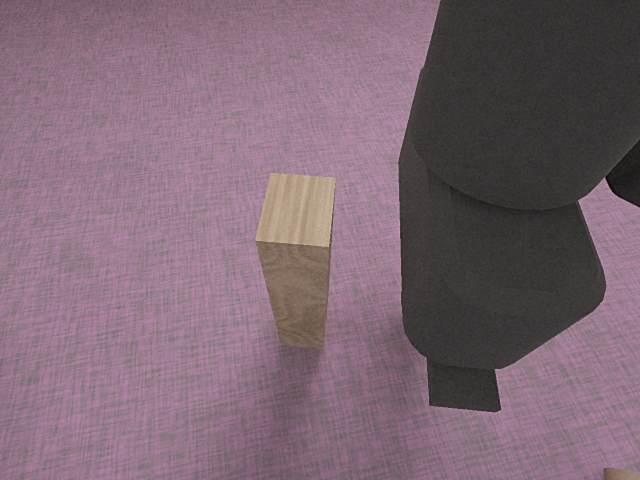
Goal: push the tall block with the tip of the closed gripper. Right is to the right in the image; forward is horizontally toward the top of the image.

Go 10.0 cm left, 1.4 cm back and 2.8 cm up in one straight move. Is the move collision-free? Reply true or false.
false
